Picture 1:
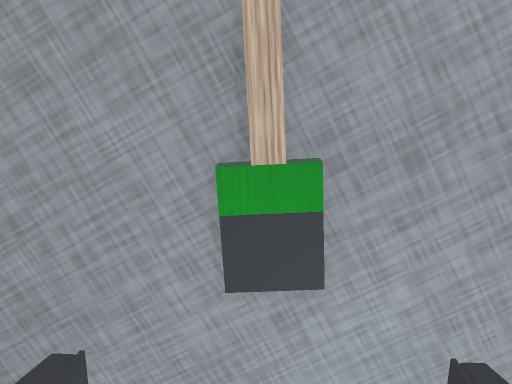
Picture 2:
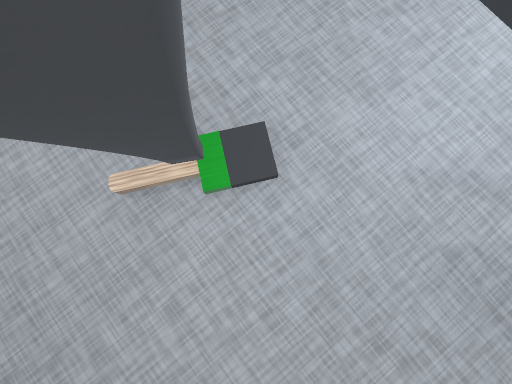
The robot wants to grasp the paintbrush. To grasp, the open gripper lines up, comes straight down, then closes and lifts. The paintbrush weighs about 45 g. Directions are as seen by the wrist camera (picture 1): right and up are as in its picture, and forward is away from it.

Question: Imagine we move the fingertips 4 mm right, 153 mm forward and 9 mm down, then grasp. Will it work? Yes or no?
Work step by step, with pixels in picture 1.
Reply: Open fingertips: [200, 278] and [334, 280]
Their height above the table: 7 mm
Way in: clear.
The fingers overlap it by 5 mm from their tips.
Width at the pads: 54 mm
Once gripped, the pads press on it head-on.
Weight: about 45 g
Center of mass: [269, 179], 58 mm horizontally from the middle of where it's gripped
The pads can hold that.
Answer: Yes
